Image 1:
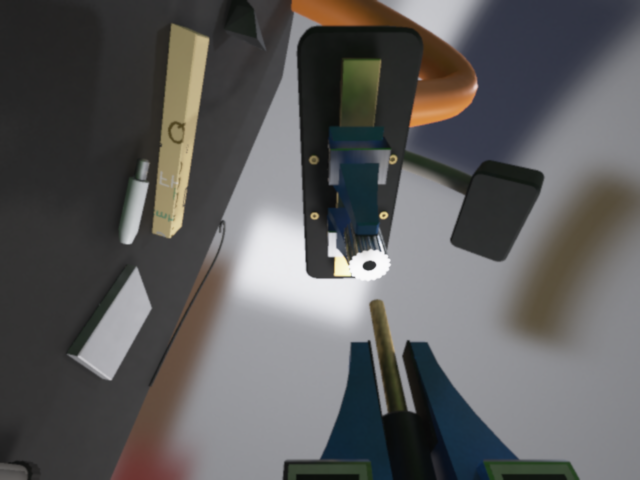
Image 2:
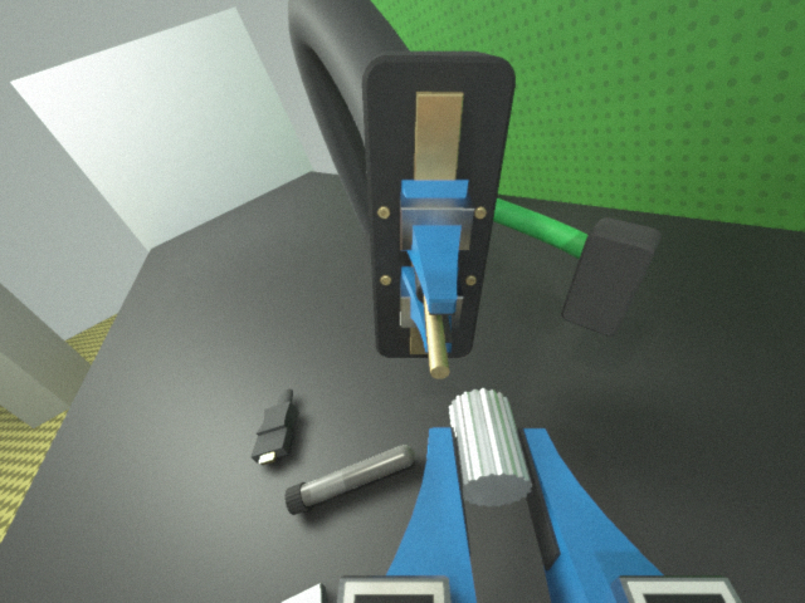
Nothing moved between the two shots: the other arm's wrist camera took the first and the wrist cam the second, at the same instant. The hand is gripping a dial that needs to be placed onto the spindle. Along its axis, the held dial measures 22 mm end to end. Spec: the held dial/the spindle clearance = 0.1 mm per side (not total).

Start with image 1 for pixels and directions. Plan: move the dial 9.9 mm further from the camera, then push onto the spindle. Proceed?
Yes. It's already straight, so go ahead.
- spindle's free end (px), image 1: (376, 304)
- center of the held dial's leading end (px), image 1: (369, 265)
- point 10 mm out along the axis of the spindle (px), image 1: (372, 284)
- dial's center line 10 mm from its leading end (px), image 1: (365, 249)
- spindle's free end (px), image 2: (439, 372)
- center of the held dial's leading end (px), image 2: (479, 407)
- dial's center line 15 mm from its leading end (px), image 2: (489, 461)
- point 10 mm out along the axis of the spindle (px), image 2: (443, 401)
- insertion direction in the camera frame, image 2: [0.00, -0.60, 0.80]
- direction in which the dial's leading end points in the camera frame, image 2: [0.00, -0.62, 0.79]
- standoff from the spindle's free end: 10.4 mm
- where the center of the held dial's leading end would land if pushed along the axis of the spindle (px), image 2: (472, 377)
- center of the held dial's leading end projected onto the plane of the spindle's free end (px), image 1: (373, 285)
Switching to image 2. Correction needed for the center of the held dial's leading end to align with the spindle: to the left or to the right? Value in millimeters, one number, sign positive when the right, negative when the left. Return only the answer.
-9.1
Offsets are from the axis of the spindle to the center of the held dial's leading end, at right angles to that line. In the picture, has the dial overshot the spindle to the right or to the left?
It has overshot to the right.
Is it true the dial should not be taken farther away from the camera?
Yes
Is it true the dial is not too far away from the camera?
No
